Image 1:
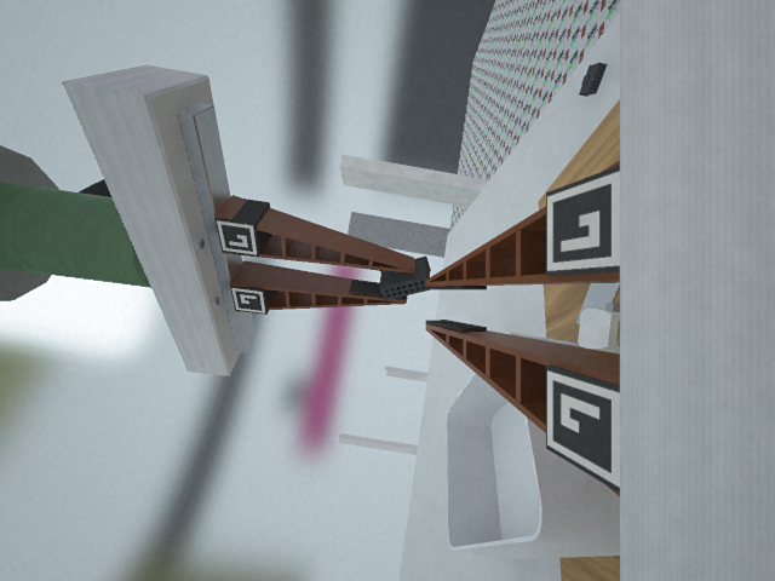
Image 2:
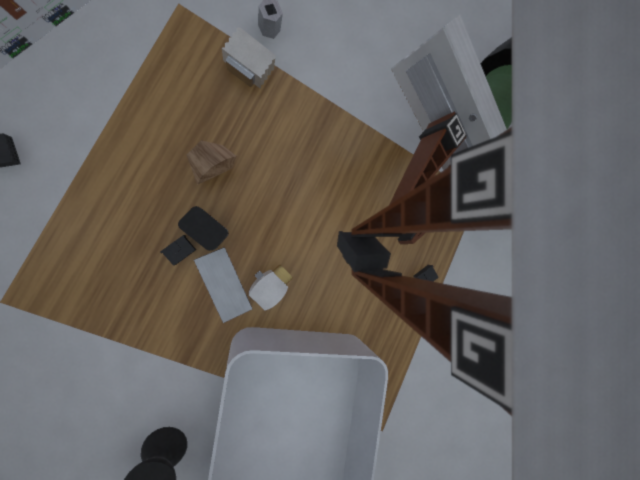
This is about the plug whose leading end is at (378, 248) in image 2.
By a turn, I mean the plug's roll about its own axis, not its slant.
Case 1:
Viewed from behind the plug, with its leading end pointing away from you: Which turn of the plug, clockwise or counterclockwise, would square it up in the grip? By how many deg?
28° counterclockwise
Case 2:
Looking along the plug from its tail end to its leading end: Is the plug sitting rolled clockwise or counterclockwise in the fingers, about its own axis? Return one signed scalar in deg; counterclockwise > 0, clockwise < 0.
-28
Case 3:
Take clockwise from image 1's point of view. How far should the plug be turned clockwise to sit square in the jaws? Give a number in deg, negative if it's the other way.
28
